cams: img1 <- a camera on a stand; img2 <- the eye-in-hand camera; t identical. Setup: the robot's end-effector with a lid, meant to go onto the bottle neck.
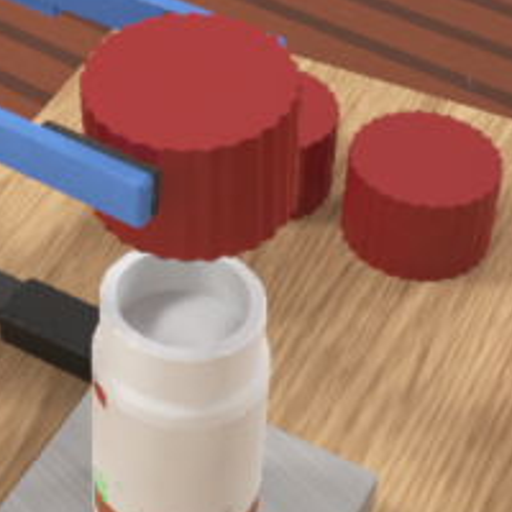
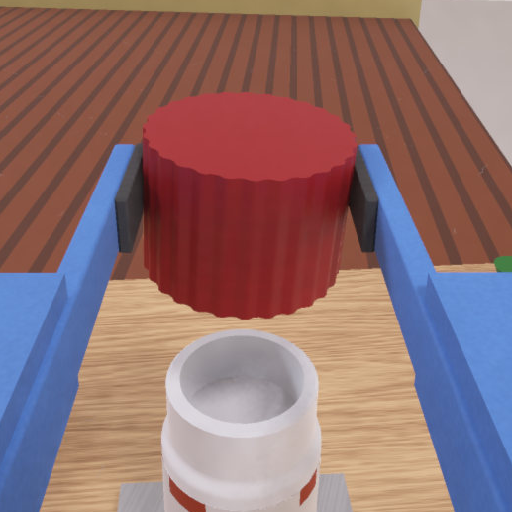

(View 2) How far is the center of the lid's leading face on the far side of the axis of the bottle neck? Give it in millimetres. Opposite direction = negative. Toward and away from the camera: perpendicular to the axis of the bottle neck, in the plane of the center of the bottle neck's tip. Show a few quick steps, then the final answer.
View 2: lower end at (241, 256), bottle neck at (242, 375)
View 1: lower end at (191, 188), bottle neck at (182, 297)
Let g be the gap along the axis, d the offset away from view 2's camera, and s the offset to the right in view 2
s ≈ -0.5 mm
In view 2 it looks 25.4 mm out along the axis: 0.75 g + 0.67 d = 25.4
In view 1 it looks 23.0 mm out along the axis: 0.69 g - 0.35 d - 0.63 s = 23.0
Solving: g = 33.2 mm, d = 0.7 mm
Answer: 0.7
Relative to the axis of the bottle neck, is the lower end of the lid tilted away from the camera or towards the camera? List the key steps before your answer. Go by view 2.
Lower end at (241, 256)
30 mm back along its center line: (250, 132)
If it were straight, that would be at (243, 130)
The difference has a component of 1.8 px towards the camera
At about 1.84 px/mm, that's 1.8 / 1.84 = 1.0 mm
Its rear end leans asin(1.0 / 30) = 2° that way, so its lower end points away from the camera
Answer: Away
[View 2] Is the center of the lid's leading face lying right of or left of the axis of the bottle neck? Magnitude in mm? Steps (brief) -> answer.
Lower end at (241, 256), bottle neck at (242, 375)
Gap along the axis ≈ 33.2 mm
Pushed straight on, it lands at (240, 373)
Its miss has a component of 2.2 px left
Scale that way ≈ 4.14 px/mm
Offset = 2.2 / 4.14 = 0.5 mm
Answer: 0.5 mm left
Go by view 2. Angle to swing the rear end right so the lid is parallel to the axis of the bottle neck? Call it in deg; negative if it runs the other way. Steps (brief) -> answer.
Lower end at (241, 256)
30 mm back along its center line: (250, 132)
If it were straight, that would be at (243, 130)
The difference has a component of 7.1 px right
At about 4.91 px/mm, that's 7.1 / 4.91 = 1.4 mm
Its rear end leans asin(1.4 / 30) = 3° that way, so its lower end points left
Answer: -3
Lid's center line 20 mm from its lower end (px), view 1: (189, 117)
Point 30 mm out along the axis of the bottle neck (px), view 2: (243, 270)
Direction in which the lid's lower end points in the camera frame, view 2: [-0.06, 0.89, 0.44]
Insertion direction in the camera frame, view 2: [-0.02, 0.91, 0.41]
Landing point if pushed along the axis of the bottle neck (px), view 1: (187, 297)
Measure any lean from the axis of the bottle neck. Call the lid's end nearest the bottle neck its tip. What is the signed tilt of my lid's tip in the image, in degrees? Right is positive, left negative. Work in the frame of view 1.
3°
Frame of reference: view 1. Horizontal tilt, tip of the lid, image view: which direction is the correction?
Left
